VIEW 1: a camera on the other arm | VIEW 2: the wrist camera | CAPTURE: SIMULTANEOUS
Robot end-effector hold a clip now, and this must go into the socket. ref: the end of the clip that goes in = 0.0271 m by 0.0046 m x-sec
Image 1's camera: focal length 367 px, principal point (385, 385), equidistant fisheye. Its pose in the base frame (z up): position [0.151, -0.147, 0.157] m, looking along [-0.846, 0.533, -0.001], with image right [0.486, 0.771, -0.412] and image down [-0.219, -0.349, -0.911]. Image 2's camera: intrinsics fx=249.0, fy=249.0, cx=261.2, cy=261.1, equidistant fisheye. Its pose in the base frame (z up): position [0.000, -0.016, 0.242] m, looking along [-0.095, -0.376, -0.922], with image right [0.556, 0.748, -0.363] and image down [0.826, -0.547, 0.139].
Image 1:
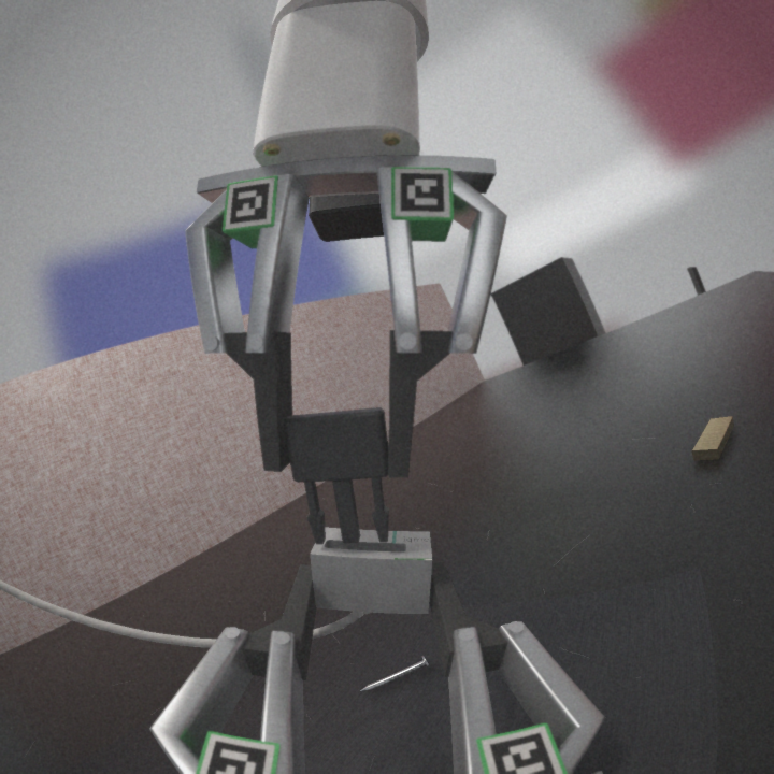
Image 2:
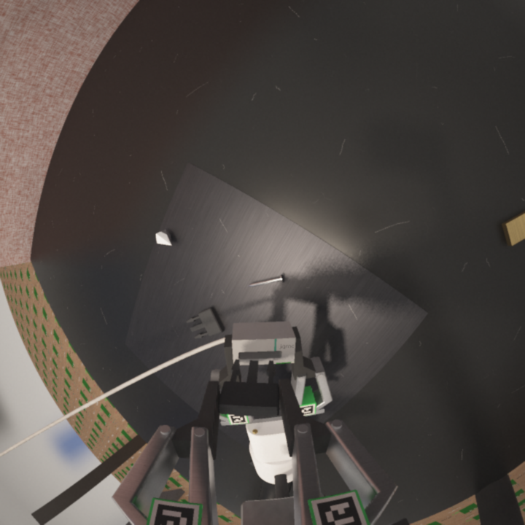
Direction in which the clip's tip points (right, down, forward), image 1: [0.11, 0.99, 0.10]
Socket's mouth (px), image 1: (365, 546)
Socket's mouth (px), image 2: (260, 355)
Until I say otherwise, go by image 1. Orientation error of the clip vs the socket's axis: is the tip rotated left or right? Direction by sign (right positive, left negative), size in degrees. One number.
7
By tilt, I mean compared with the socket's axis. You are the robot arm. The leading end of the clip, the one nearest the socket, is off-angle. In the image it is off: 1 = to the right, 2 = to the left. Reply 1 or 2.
1
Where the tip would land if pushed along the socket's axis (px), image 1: (352, 550)
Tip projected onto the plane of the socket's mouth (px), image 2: (254, 359)
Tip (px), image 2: (254, 362)
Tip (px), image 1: (351, 540)
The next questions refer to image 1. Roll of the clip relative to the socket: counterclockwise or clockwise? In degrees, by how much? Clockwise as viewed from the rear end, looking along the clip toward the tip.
0°
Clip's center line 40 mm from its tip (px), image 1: (334, 426)
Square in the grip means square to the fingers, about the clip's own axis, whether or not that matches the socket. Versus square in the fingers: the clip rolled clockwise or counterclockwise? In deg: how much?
0°
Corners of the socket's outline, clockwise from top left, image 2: (238, 352), (282, 350), (281, 357), (238, 359)
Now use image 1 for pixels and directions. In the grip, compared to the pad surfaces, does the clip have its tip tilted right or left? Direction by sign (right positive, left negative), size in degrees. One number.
7
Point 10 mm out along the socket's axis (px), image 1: (364, 521)
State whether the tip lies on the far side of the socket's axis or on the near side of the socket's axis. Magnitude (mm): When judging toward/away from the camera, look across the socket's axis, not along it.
Near side, 2.6 mm
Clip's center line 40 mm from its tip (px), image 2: (248, 406)
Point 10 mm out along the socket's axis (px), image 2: (261, 364)
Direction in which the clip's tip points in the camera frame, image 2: [0.05, -0.23, 0.97]
